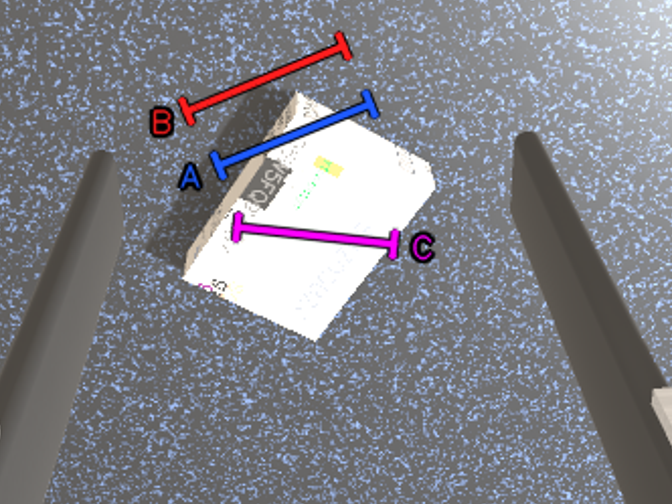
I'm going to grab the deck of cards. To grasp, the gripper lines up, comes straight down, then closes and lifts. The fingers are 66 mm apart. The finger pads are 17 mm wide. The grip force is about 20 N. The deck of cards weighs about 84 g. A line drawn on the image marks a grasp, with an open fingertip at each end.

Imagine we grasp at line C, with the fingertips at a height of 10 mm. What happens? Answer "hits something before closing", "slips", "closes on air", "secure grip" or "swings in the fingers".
hits something before closing
